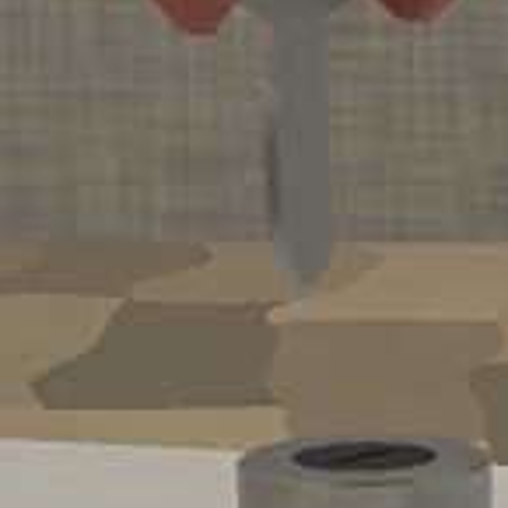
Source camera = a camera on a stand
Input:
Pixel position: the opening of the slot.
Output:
(364, 456)

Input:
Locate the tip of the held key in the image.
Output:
(301, 285)

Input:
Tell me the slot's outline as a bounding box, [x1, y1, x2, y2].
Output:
[324, 448, 404, 465]

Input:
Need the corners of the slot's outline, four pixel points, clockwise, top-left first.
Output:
(324, 462), (386, 448), (404, 451), (343, 465)

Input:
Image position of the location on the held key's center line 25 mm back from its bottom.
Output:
(287, 36)

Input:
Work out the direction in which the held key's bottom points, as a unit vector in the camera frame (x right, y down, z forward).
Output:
[0.02, 0.99, 0.15]

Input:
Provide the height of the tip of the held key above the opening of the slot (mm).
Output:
15 mm

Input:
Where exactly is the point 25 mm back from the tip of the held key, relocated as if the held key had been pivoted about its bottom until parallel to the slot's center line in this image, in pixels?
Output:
(295, 36)

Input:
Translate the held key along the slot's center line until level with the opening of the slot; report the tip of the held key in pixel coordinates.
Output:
(304, 430)

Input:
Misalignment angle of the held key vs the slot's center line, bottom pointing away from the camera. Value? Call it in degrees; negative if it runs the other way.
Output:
-2

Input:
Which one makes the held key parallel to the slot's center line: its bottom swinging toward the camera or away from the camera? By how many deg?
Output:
Away, 2°

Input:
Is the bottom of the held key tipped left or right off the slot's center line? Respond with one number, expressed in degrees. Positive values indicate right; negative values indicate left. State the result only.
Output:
+2

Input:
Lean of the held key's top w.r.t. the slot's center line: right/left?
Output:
Left

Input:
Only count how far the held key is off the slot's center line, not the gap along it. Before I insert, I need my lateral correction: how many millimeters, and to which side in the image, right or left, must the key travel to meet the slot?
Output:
6 mm, right

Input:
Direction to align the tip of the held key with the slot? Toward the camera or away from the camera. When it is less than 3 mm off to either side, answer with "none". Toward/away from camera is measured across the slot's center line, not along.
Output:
Toward

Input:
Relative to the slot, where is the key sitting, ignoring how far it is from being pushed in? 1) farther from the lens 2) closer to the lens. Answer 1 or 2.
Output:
1
